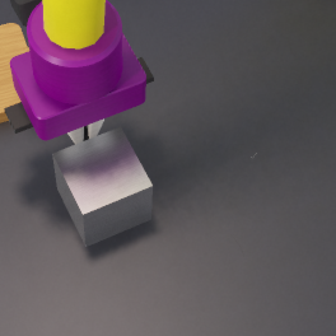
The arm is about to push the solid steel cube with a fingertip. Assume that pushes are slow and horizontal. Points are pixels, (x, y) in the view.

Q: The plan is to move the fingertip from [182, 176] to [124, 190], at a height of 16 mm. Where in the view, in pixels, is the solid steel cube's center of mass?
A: [103, 187]

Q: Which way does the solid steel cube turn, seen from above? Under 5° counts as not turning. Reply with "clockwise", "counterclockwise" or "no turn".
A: no turn
